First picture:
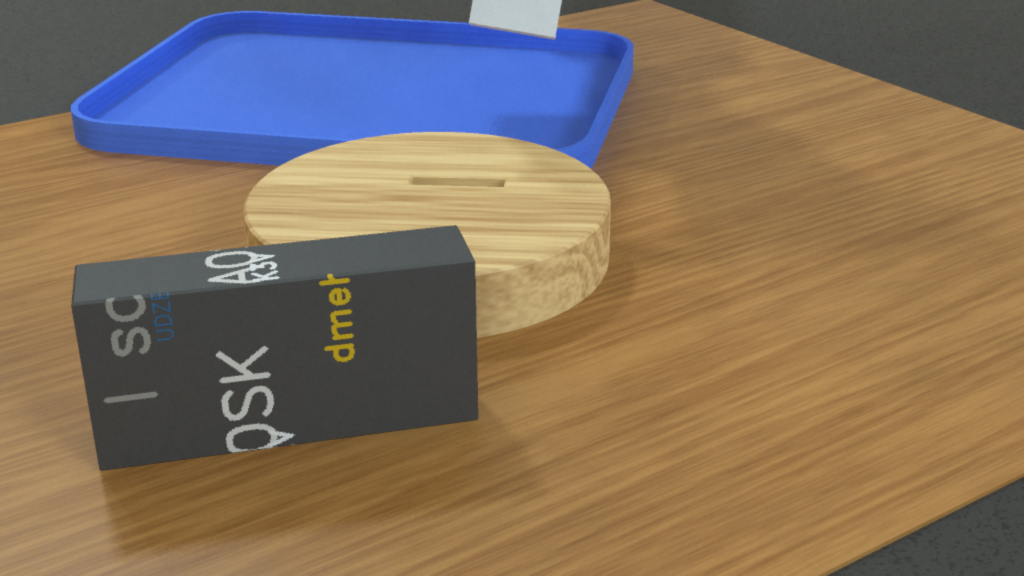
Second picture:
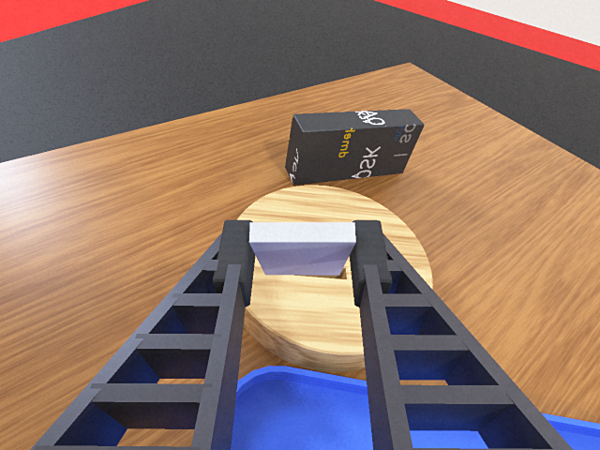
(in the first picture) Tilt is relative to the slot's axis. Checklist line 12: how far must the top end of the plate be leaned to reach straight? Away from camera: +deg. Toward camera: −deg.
-23.4°

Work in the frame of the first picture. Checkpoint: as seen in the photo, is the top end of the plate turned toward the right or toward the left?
right

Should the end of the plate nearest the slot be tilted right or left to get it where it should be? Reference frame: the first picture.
right

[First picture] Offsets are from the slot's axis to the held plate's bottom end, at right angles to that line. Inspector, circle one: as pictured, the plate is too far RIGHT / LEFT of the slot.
Right

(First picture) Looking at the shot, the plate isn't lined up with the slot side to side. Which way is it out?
Right

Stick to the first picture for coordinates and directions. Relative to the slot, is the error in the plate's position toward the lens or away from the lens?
Away from the lens

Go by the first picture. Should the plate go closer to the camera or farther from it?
Closer

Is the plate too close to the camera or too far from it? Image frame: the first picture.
Too far
